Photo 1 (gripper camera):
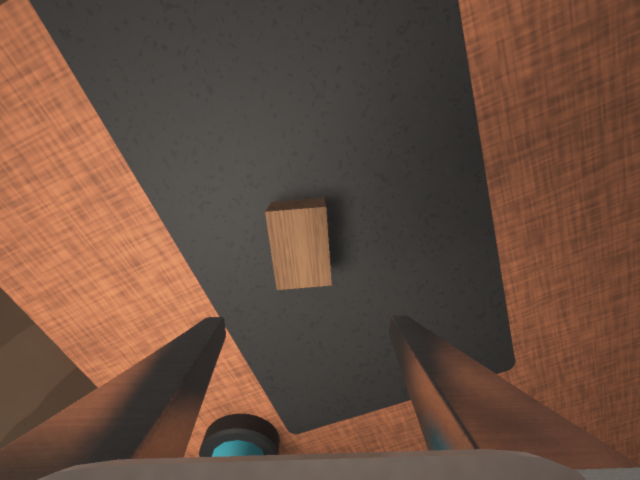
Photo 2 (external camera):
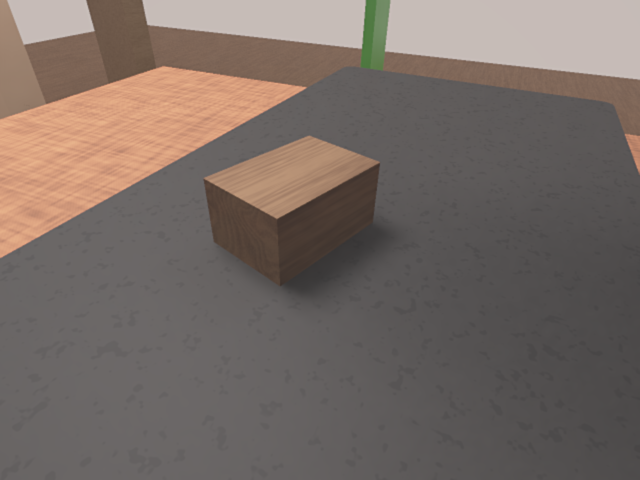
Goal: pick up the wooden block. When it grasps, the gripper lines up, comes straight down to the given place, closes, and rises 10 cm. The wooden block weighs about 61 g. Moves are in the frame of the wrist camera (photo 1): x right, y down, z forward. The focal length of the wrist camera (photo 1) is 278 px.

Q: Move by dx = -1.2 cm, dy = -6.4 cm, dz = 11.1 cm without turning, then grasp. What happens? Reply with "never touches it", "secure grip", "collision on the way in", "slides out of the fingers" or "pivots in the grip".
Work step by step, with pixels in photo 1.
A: Open fingertips: (258, 198) and (338, 199)
Their height above the table: 2.1 cm
Way in: clear.
The fingers overlap it by 1.3 cm from their tips.
They meet a corner or a slope.
That's too steep for friction to hold.
Answer: slides out of the fingers
